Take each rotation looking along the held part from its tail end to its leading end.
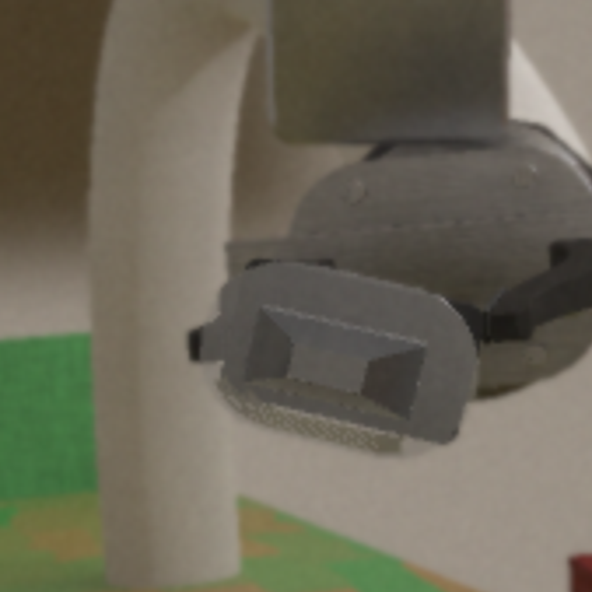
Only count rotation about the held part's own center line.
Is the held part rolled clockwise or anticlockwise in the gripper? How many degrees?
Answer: 17 degrees anticlockwise
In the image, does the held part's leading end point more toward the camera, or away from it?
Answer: toward
